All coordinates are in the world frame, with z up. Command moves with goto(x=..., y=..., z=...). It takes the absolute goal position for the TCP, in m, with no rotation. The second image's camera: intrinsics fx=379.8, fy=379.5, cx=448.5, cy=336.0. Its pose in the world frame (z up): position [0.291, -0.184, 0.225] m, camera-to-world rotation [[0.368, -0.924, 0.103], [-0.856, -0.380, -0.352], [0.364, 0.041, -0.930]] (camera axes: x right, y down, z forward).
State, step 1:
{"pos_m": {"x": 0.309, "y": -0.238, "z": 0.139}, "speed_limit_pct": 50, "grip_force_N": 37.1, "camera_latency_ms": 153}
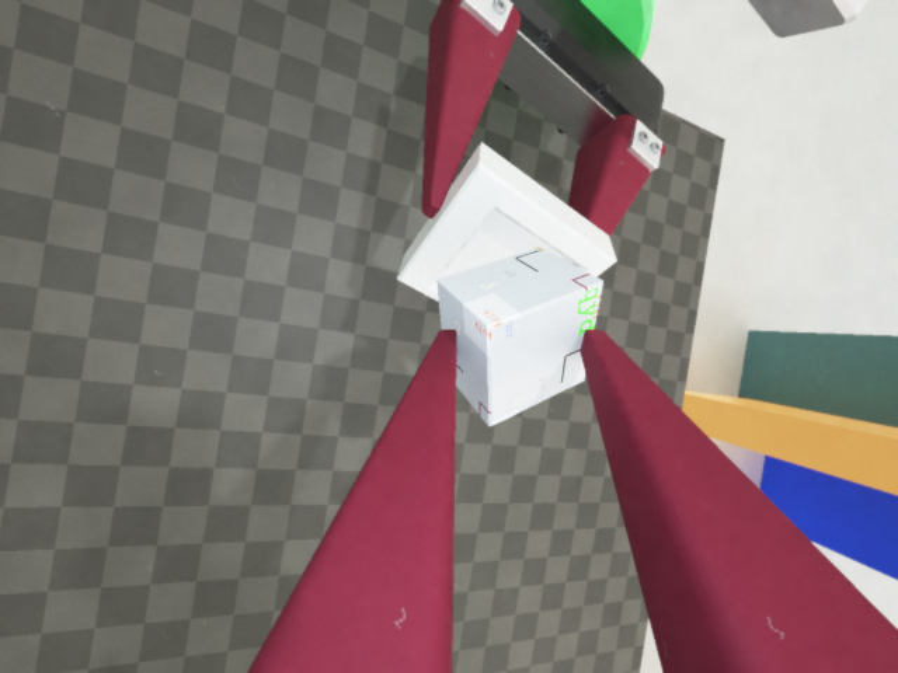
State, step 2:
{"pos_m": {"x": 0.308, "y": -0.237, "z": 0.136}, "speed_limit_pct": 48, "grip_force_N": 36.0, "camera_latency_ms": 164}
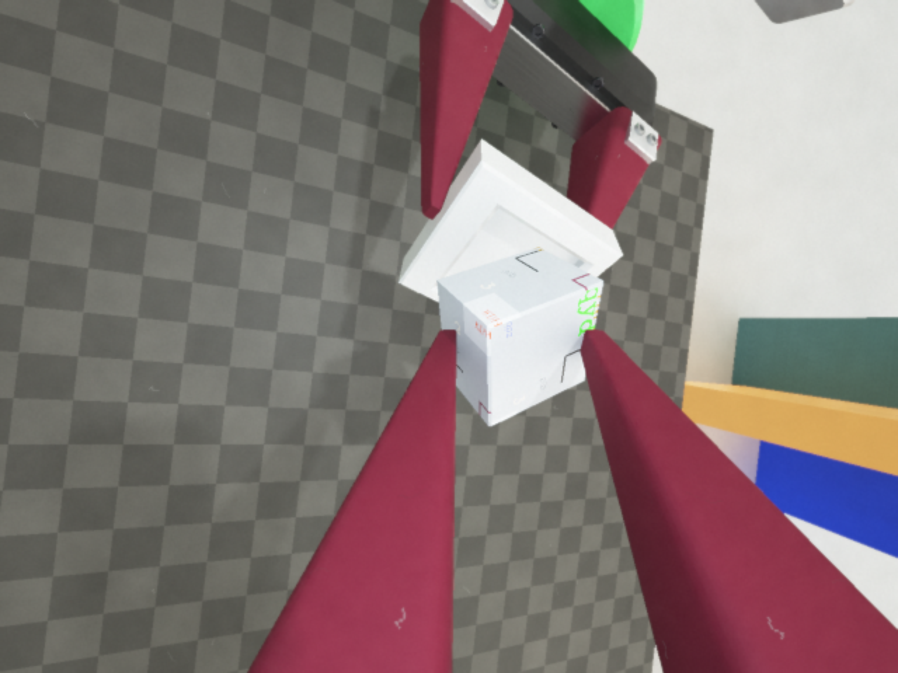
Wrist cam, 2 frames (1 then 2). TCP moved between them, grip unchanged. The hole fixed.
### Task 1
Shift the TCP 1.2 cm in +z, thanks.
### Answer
goto(x=0.308, y=-0.237, z=0.148)
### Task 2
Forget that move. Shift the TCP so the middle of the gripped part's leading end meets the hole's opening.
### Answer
goto(x=0.325, y=-0.246, z=0.122)
